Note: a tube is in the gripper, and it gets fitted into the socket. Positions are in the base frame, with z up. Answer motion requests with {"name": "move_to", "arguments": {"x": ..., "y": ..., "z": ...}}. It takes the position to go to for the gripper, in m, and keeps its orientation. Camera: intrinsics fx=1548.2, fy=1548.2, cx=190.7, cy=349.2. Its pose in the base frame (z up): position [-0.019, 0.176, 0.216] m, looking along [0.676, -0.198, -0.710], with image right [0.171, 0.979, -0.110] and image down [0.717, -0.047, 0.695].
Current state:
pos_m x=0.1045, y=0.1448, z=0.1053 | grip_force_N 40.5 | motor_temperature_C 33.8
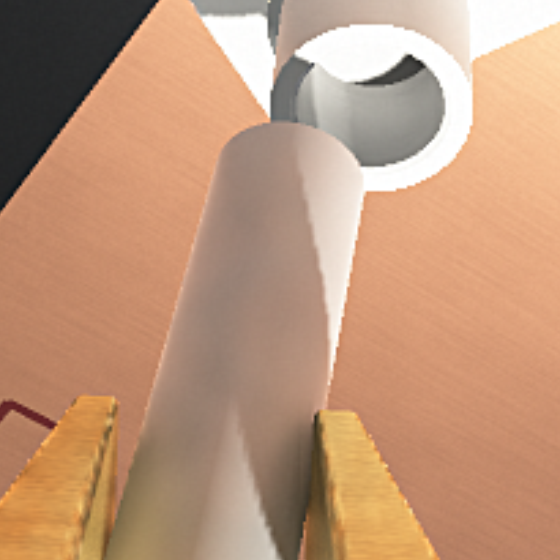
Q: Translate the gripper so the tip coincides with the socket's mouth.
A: {"name": "move_to", "arguments": {"x": 0.1045, "y": 0.1548, "z": 0.0913}}

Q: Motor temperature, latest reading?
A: 33.8 C

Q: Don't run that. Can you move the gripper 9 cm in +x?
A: {"name": "move_to", "arguments": {"x": 0.1945, "y": 0.1448, "z": 0.1053}}
